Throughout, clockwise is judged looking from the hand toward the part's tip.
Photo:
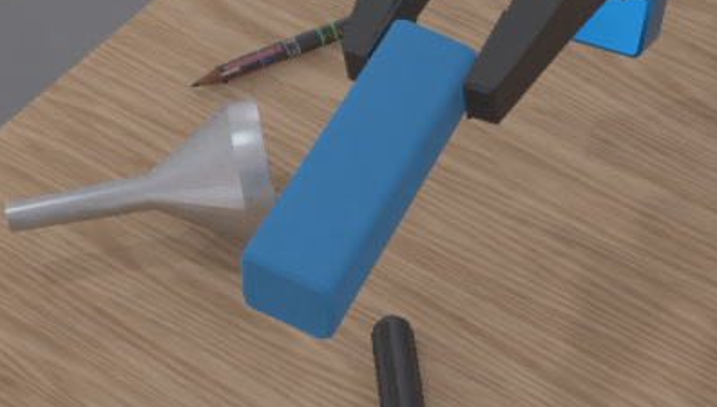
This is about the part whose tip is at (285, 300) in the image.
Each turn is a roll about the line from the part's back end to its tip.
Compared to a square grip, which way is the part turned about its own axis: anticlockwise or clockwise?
anticlockwise
